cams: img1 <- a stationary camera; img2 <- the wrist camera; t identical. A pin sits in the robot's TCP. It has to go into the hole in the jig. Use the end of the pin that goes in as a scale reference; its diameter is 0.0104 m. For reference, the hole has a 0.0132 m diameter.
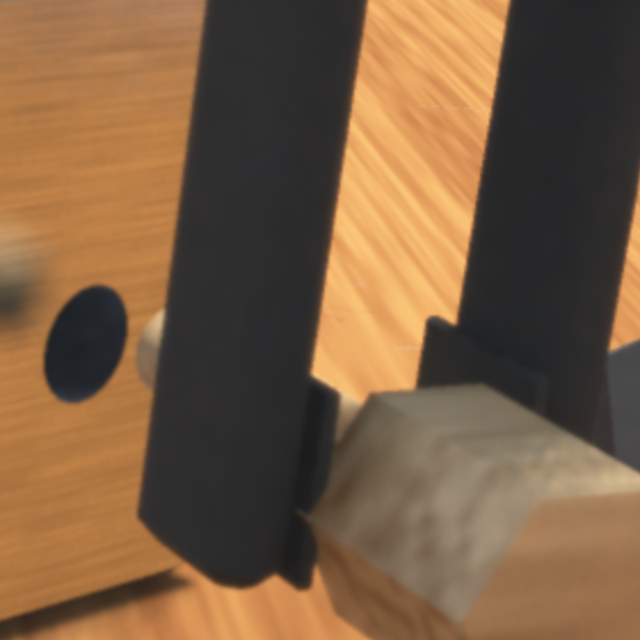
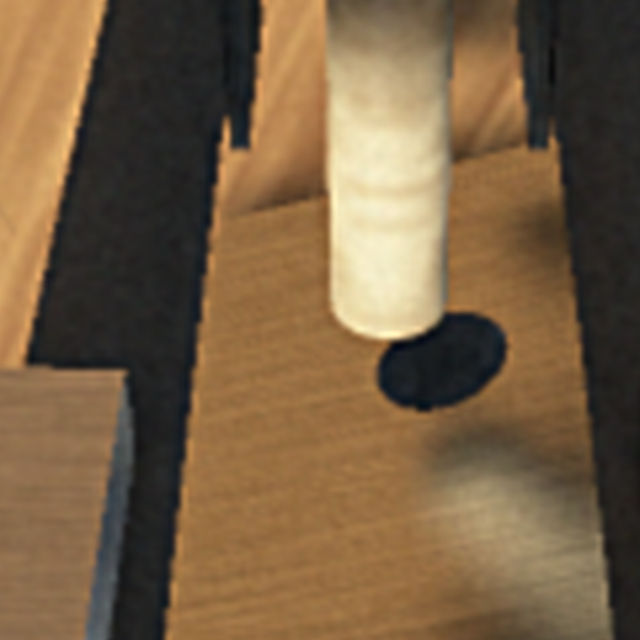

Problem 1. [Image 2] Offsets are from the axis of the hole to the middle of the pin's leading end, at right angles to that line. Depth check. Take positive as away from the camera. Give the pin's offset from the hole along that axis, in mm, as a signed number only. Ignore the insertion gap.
-2.0

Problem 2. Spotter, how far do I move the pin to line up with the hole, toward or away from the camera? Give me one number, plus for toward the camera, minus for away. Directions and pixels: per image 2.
-2.0 mm

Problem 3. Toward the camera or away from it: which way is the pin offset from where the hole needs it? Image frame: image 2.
Toward

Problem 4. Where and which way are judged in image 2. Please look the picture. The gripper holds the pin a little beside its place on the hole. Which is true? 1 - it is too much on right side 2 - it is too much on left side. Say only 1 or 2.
2

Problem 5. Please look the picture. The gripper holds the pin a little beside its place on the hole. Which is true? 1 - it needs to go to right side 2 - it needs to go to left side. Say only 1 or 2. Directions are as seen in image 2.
1

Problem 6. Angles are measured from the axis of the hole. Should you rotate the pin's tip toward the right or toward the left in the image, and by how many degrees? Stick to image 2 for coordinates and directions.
Toward the right, 18°

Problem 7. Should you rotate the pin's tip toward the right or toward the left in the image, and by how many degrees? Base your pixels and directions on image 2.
Toward the right, 18°

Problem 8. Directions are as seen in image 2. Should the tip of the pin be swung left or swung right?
It should be swung right.
